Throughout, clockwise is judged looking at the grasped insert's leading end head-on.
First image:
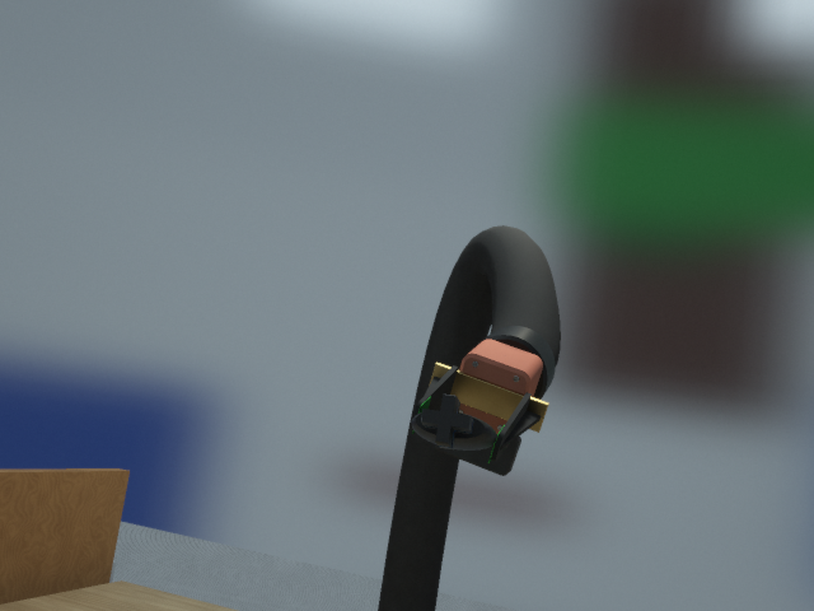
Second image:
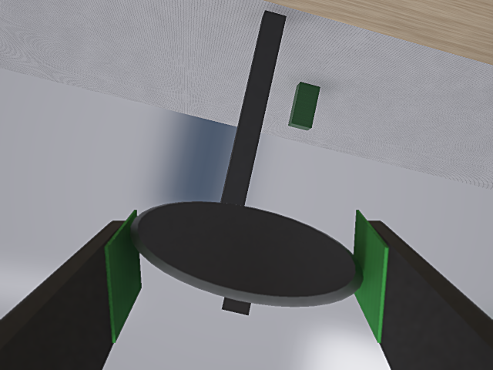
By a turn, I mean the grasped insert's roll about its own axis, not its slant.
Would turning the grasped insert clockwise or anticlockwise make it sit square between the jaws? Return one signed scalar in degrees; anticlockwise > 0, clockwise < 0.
-12.5

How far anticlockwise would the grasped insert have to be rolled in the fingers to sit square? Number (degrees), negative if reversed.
-12.5
